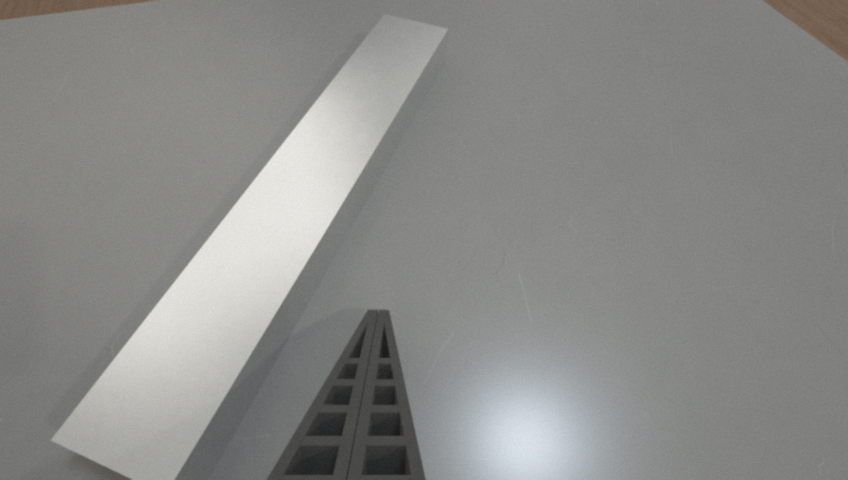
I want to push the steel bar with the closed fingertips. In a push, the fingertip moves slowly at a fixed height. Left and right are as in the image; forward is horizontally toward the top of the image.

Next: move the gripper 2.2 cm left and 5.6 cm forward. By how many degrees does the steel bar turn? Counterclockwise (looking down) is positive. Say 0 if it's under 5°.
0

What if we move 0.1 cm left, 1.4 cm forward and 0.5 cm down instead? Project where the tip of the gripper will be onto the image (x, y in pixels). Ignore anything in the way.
[379, 291]

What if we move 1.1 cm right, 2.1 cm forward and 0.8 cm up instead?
[416, 254]

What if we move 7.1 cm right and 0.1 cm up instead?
[607, 327]
